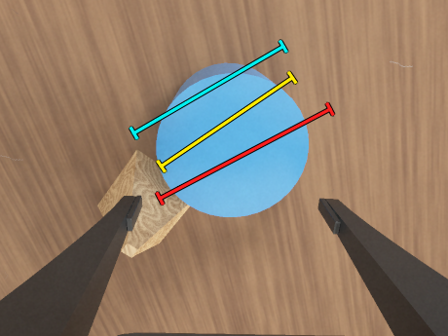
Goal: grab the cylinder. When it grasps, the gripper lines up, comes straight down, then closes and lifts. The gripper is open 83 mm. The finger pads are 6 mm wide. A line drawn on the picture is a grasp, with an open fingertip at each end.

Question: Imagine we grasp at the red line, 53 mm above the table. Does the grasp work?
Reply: No.
